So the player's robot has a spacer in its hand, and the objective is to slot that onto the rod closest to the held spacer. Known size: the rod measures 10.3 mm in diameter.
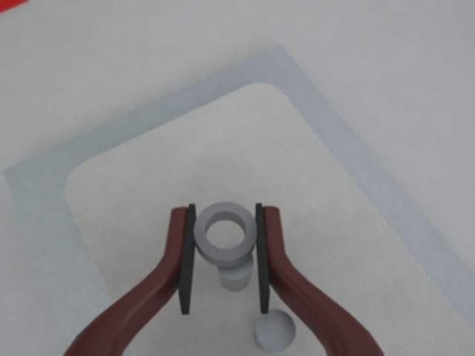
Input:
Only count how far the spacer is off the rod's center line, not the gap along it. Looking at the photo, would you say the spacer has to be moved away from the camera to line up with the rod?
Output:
No
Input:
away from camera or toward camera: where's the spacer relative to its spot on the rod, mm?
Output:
away from camera, 6.3 mm
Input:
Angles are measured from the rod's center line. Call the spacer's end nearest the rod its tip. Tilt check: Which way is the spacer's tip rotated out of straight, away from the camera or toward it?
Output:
The tip is rotated 5.5° toward the camera.
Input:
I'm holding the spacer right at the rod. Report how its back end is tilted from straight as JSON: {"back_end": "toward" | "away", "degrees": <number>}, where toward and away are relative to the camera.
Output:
{"back_end": "away", "degrees": 5.5}
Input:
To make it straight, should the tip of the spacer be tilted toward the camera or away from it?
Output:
The tip should be tilted 5.5° away from the camera.
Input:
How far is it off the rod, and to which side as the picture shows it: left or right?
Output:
2.4 mm to the left
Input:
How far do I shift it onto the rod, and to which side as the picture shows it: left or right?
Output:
2.4 mm to the right
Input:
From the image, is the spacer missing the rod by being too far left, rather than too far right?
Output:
Yes
